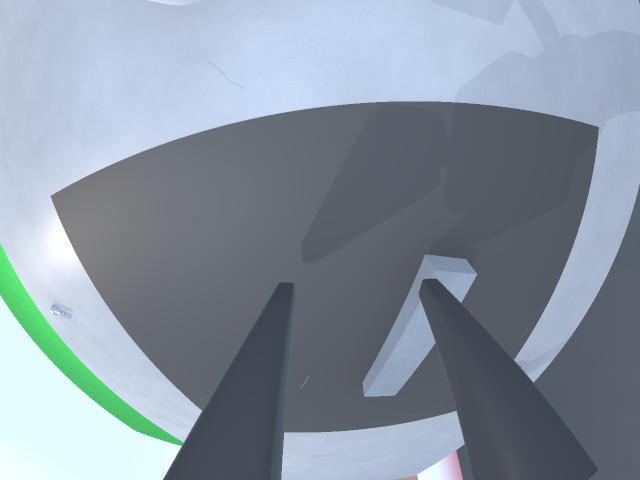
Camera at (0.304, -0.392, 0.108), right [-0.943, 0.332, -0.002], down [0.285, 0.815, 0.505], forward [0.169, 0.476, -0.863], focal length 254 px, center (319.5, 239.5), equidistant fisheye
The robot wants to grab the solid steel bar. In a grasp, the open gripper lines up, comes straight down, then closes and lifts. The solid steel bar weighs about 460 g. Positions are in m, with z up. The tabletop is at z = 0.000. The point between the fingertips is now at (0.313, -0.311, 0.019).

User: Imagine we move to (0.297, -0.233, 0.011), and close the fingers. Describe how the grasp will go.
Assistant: It's held firmly, and lifts cleanly.

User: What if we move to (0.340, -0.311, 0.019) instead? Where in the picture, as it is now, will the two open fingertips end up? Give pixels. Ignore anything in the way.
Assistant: (246, 302) and (368, 302)

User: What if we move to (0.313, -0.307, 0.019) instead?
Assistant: (298, 297) and (420, 293)

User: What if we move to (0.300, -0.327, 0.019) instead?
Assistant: (310, 257) and (444, 254)

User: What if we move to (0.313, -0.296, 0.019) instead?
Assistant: (306, 311) and (422, 306)
